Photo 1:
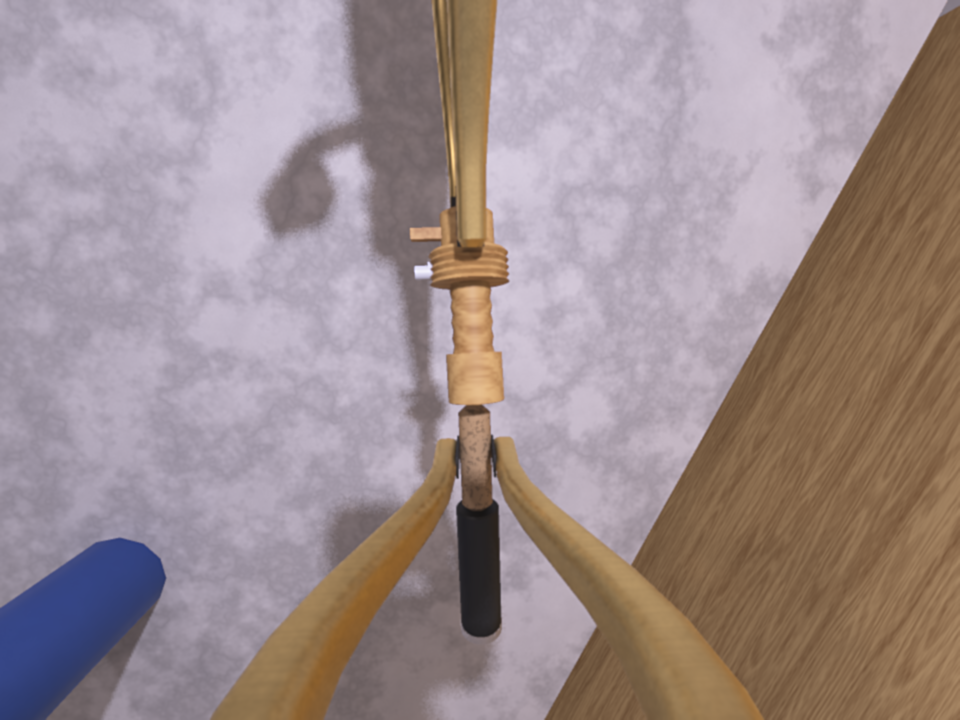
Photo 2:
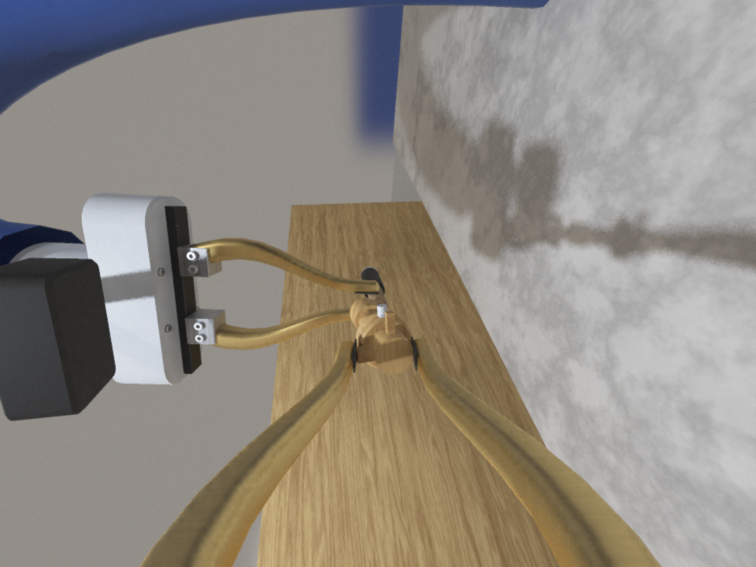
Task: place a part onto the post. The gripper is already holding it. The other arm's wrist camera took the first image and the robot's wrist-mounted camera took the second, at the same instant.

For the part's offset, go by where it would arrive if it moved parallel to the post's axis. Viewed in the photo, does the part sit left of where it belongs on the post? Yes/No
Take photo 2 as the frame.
Yes
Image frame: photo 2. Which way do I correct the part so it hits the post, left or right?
right
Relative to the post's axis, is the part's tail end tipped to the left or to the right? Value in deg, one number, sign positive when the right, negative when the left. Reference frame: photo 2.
10
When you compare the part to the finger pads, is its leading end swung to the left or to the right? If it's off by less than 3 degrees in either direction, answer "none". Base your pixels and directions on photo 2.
Left
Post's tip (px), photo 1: (474, 406)
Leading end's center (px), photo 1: (476, 401)
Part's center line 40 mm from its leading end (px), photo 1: (469, 272)
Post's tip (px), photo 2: (379, 308)
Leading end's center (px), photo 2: (364, 311)
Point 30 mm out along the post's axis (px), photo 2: (385, 327)
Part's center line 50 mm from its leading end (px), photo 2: (389, 348)
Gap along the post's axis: 4.9 mm
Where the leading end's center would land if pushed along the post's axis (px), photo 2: (364, 309)
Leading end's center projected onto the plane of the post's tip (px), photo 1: (476, 416)
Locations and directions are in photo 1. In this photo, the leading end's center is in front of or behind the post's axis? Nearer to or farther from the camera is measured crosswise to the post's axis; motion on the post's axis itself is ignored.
In front
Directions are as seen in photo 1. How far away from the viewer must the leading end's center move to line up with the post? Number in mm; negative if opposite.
9.3
